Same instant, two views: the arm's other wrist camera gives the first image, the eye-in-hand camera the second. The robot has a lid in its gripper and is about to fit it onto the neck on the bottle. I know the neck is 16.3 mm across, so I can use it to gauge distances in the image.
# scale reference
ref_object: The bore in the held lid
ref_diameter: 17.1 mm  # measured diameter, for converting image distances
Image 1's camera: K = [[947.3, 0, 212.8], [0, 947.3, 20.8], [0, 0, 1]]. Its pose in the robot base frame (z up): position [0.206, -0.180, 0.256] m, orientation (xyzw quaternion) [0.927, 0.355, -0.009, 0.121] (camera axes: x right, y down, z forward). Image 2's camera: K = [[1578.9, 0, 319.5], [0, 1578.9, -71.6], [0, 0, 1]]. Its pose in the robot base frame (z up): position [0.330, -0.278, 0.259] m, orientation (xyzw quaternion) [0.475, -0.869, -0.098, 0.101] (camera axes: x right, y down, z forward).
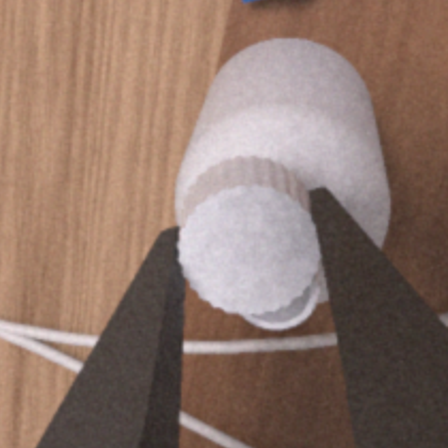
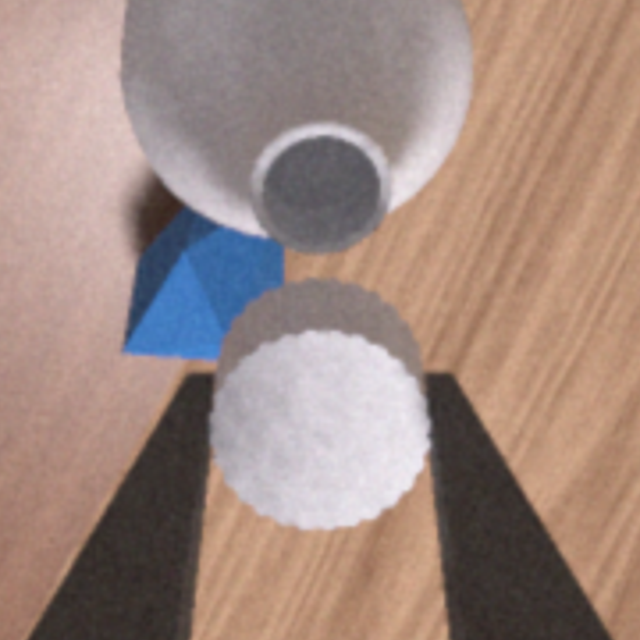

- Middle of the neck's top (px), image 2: (321, 190)

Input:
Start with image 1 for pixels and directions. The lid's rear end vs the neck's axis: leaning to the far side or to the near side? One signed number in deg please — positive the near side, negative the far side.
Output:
-1
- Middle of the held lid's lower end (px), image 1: (247, 217)
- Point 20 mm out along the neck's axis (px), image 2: (337, 275)
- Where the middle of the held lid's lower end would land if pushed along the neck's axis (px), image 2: (314, 336)

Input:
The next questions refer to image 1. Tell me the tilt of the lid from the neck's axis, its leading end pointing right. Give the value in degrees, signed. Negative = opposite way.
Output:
-5

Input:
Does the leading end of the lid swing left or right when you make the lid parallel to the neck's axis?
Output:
Right
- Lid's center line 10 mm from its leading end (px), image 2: (319, 420)
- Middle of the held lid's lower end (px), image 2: (319, 372)
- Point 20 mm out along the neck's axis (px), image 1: (269, 351)
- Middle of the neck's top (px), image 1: (274, 290)

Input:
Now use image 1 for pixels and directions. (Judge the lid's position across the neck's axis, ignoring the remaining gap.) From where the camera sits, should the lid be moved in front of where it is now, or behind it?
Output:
behind

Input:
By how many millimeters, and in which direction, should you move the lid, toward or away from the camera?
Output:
17.2 mm away from the camera

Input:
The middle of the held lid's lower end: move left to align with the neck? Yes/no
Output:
No

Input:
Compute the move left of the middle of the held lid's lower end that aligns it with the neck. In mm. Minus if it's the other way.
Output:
-6.1
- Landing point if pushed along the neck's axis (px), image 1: (250, 199)
